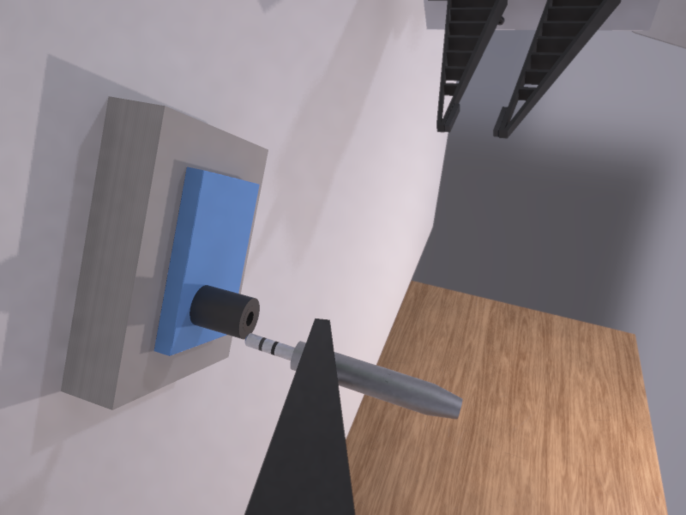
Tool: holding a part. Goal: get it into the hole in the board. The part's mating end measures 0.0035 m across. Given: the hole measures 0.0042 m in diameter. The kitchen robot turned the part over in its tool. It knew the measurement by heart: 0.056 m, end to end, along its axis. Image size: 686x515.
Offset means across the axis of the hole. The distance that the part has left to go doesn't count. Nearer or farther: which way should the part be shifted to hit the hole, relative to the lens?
Farther

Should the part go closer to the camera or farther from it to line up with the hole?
Farther

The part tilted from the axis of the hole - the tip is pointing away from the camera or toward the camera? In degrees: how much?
1° toward

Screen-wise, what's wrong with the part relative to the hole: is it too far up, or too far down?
It's too far down on the screen.
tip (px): (247, 339)
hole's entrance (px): (249, 318)
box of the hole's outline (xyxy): [246, 311, 253, 326]
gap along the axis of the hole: 0.0029 m
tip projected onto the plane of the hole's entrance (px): (237, 336)
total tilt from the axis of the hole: 2°
